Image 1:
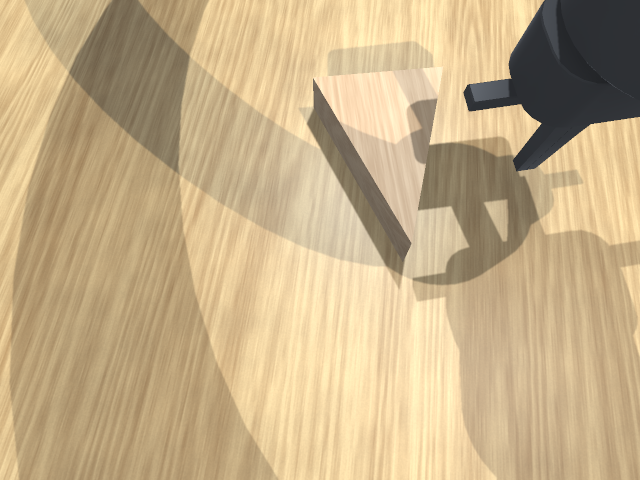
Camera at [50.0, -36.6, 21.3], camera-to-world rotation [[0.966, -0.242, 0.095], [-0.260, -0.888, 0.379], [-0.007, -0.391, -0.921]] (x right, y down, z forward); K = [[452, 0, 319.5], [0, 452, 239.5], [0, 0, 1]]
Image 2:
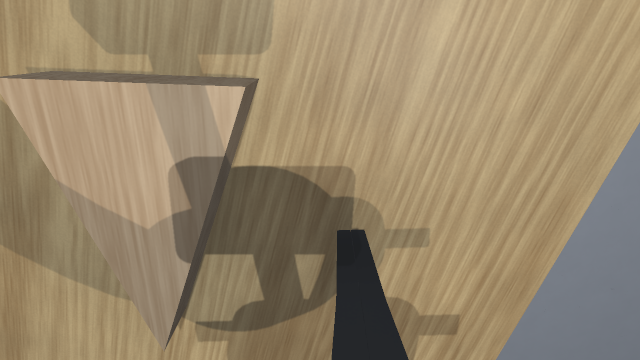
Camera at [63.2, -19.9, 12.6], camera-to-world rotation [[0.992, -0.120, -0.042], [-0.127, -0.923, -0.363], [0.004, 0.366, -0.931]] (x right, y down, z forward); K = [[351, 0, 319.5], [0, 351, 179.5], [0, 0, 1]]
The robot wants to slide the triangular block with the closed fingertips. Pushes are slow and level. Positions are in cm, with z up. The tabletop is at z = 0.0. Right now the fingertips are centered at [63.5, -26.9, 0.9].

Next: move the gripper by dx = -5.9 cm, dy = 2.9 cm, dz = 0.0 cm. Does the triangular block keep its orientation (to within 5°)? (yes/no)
yes

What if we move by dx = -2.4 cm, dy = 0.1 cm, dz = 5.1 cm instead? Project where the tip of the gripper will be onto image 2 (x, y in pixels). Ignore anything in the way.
[272, 349]

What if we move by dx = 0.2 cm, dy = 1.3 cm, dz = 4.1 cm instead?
[364, 271]
